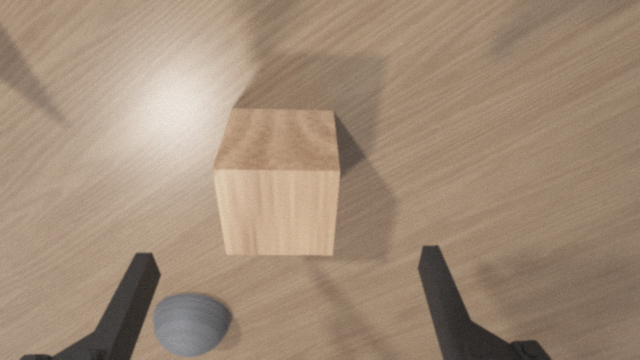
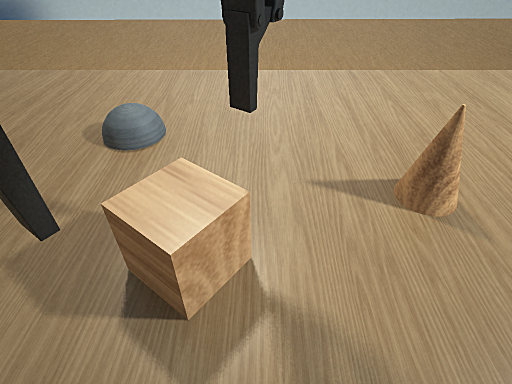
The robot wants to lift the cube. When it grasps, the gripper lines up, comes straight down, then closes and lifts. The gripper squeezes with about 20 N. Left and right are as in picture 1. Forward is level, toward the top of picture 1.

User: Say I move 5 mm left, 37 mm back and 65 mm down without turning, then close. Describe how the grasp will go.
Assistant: It's held firmly, and lifts cleanly.

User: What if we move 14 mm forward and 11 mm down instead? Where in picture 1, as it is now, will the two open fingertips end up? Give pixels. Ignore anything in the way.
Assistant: [155, 215] and [419, 209]

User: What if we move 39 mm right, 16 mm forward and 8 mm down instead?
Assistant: [261, 216] and [529, 210]

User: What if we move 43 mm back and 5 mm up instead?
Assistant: [179, 338] and [406, 331]

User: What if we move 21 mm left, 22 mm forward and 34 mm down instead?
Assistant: [115, 163] and [358, 158]

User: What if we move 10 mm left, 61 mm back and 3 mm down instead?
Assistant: [171, 343] and [376, 337]

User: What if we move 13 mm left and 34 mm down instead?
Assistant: [151, 203] and [373, 198]

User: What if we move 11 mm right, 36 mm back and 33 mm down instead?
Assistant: [217, 259] and [414, 254]
